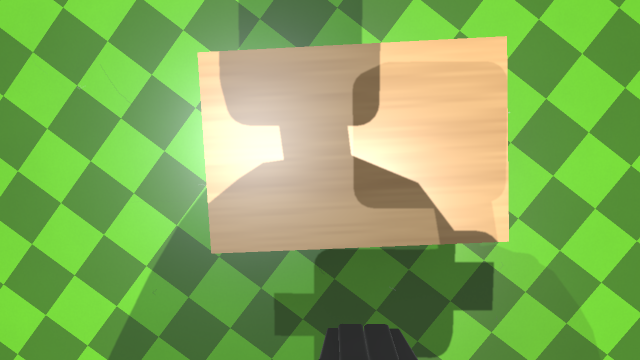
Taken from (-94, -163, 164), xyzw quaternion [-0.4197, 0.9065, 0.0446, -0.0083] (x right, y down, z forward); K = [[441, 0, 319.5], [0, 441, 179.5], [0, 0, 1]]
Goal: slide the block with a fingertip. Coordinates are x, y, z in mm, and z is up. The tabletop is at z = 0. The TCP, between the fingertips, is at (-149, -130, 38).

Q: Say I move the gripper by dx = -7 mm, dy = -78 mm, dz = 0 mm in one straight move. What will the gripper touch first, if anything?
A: The block

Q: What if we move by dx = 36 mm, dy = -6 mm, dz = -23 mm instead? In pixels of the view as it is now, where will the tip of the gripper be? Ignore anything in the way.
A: (303, 234)
